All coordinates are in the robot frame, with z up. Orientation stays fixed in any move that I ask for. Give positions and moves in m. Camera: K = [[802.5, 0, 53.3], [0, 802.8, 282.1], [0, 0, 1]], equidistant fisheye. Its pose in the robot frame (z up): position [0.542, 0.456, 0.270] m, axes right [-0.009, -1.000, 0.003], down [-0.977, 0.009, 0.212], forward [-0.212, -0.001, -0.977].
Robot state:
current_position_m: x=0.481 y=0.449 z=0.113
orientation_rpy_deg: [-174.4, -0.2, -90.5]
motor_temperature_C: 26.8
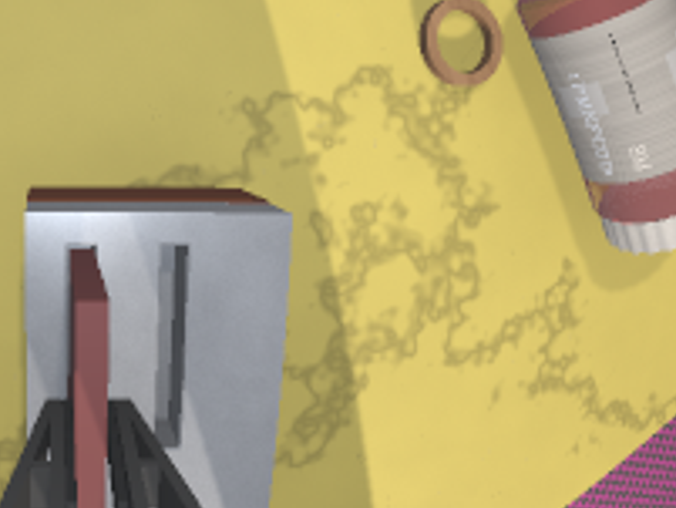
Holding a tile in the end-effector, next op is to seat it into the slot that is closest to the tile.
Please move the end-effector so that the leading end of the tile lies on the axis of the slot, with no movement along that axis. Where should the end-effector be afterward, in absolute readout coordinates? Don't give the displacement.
x=0.481 y=0.449 z=0.113
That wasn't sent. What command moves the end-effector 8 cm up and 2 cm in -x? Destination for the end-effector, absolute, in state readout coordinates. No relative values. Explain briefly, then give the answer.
Now at x=0.481 y=0.449 z=0.113
Move by x=-0.020 y=0.000 z=0.080
x: 0.481 - 0.020 = 0.461
y: 0.449 + 0.000 = 0.449
z: 0.113 + 0.080 = 0.193
So: x=0.461 y=0.449 z=0.193
